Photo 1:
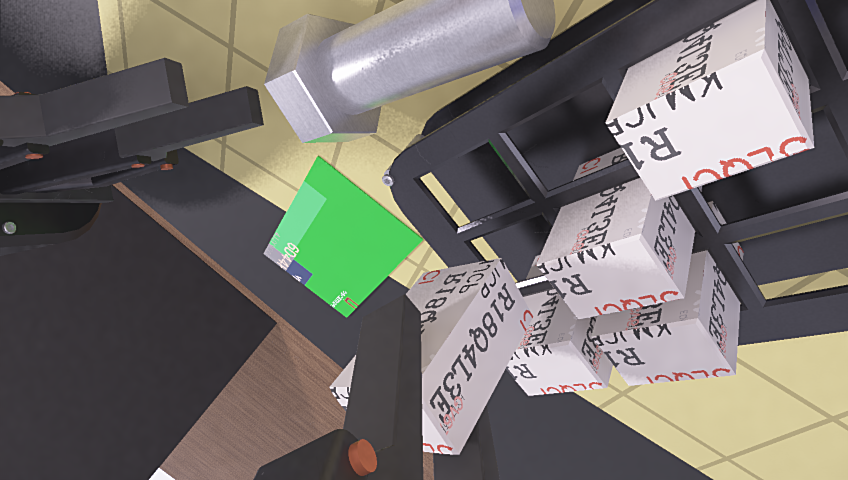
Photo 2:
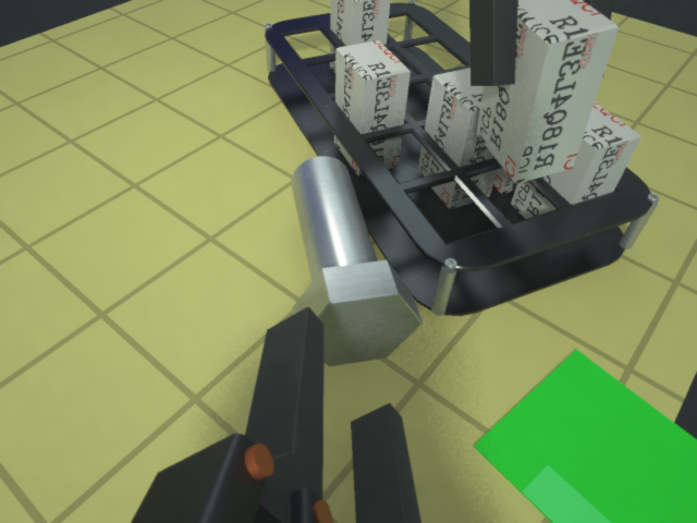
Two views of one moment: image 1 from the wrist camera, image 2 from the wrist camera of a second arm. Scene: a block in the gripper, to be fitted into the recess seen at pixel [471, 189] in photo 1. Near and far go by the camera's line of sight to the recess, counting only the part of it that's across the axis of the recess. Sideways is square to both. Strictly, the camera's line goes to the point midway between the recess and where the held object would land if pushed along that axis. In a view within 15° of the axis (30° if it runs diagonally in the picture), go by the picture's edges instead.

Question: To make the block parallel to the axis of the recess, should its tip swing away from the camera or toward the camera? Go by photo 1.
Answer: toward
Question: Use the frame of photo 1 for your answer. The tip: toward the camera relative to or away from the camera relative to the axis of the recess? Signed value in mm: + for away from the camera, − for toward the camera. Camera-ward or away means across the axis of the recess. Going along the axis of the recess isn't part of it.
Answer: 14
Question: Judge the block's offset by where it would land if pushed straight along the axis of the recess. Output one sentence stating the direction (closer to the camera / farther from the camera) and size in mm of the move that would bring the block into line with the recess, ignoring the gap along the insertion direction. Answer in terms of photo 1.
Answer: Move it 14 mm closer to the camera.
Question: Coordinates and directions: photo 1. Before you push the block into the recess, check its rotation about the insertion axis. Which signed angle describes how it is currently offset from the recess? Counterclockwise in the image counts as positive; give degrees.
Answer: -7°
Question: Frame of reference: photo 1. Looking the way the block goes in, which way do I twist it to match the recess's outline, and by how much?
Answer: Counterclockwise, 7°
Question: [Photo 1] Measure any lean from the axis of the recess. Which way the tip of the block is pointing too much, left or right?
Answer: It points too much to the right.
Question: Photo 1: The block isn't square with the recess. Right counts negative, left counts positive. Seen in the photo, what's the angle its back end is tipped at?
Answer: 5°
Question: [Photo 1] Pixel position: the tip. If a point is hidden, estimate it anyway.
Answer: (477, 292)
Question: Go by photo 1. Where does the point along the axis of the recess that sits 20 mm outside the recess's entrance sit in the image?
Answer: (444, 231)
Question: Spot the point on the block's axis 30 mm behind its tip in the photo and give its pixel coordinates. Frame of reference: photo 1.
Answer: (427, 365)
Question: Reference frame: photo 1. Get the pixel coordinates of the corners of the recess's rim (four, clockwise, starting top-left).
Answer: (417, 180), (487, 143), (529, 200), (457, 229)
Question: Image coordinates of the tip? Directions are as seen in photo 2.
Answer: (522, 152)
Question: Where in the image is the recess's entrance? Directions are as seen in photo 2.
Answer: (451, 207)
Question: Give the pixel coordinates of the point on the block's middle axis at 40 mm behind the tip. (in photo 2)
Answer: (548, 39)
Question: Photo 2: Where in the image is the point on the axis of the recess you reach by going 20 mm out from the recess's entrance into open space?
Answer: (462, 163)
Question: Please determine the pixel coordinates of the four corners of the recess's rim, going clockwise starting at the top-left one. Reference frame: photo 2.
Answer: (407, 190), (454, 177), (498, 226), (447, 241)
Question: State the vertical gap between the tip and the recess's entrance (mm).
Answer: 21 mm
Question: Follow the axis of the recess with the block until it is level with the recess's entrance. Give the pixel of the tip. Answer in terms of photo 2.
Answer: (506, 200)
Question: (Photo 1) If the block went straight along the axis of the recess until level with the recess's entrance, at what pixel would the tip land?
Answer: (501, 245)
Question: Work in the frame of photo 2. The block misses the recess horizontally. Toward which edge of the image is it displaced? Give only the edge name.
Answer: right
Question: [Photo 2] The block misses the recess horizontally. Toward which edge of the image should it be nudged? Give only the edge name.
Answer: left
